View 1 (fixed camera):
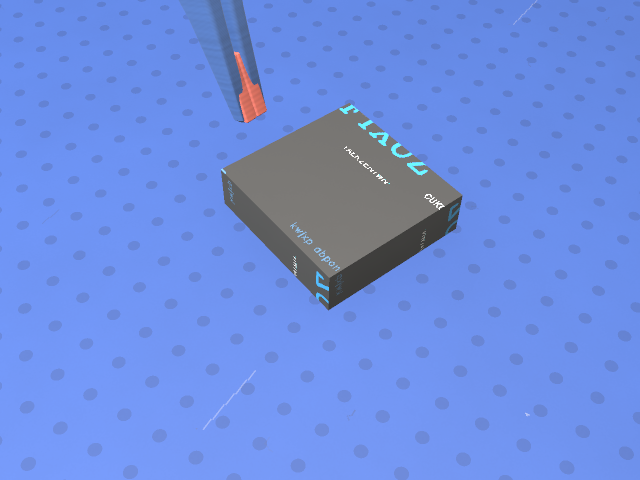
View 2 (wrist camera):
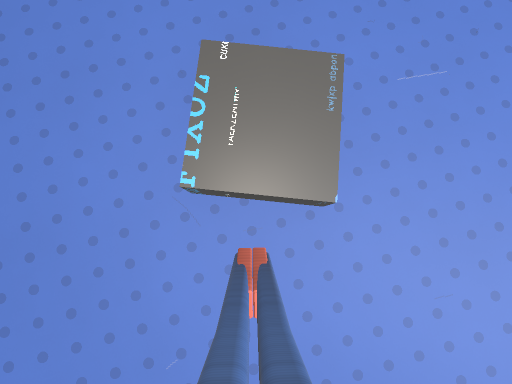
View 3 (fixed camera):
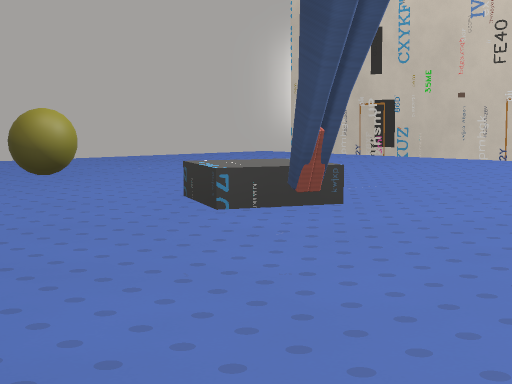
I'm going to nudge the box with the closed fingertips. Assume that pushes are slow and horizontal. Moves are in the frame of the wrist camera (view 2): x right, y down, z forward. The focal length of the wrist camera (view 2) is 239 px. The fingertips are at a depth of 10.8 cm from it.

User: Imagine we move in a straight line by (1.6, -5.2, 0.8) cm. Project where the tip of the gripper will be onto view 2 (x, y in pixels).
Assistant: (285, 146)

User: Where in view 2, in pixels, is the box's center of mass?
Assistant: (264, 126)

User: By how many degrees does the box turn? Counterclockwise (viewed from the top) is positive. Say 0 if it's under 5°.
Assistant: 15

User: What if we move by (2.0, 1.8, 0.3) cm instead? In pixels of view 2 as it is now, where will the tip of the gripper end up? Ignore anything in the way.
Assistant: (294, 294)
